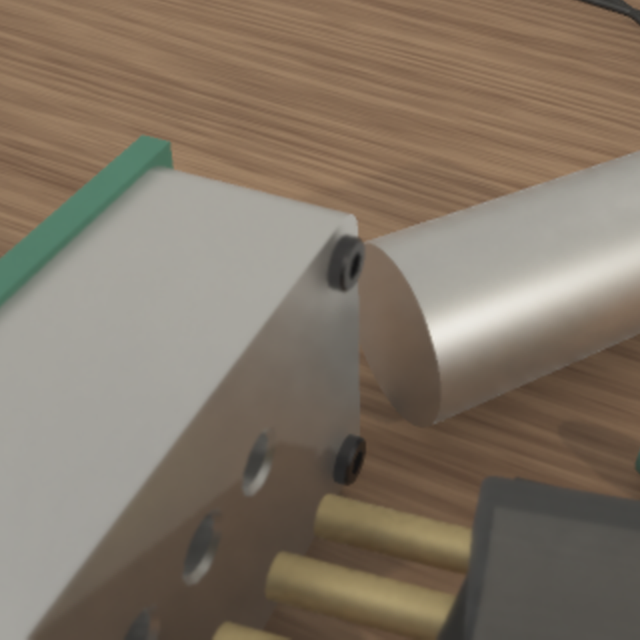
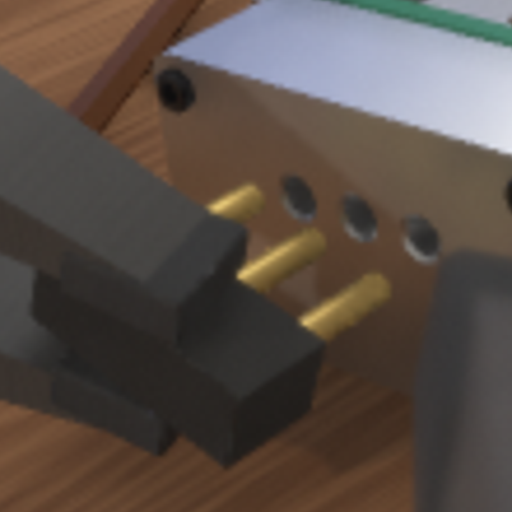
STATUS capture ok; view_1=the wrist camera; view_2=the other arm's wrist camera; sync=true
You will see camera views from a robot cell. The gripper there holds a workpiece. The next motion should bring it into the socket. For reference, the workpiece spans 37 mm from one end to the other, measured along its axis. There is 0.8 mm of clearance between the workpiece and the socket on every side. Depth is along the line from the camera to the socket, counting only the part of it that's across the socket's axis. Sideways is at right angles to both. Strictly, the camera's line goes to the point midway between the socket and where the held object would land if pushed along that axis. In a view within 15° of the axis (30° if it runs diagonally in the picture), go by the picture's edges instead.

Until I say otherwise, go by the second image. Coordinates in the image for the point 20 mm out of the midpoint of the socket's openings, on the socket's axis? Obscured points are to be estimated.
(260,278)

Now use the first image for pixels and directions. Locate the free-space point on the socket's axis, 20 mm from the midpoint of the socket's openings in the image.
(383,604)

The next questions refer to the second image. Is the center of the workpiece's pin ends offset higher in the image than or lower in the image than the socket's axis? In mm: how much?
0.4 mm higher

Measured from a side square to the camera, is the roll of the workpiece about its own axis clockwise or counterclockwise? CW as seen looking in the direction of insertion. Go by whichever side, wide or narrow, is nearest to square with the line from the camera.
Counterclockwise

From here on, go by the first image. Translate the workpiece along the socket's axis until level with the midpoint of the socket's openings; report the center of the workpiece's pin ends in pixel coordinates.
(200,551)

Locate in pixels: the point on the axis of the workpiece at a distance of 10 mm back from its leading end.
(368,600)

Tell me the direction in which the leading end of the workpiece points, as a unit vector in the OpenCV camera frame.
[-0.97, -0.17, 0.18]

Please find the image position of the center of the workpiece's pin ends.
(275,575)

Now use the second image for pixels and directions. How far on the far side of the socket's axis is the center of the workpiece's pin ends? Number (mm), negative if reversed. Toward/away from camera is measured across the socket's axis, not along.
0.5

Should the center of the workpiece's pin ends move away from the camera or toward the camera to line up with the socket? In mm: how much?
0.5 mm toward

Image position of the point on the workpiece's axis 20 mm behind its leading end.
(217,302)

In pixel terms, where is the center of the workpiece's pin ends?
(314,241)

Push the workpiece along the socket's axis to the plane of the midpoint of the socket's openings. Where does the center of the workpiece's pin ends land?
(354,216)

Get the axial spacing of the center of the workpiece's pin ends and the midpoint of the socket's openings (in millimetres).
8.5

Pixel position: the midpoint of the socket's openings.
(357,217)

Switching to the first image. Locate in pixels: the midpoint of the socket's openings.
(203,546)

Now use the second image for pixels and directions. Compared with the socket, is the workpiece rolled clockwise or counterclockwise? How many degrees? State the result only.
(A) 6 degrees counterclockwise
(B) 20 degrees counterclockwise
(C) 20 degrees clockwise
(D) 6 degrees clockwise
C

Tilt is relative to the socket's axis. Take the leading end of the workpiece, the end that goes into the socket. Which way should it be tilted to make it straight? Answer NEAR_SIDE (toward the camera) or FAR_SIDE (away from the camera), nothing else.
NEAR_SIDE

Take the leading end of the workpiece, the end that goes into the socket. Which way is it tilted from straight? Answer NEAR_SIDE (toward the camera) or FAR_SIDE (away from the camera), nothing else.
FAR_SIDE

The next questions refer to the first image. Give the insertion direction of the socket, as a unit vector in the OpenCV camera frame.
[-0.95, -0.22, 0.20]
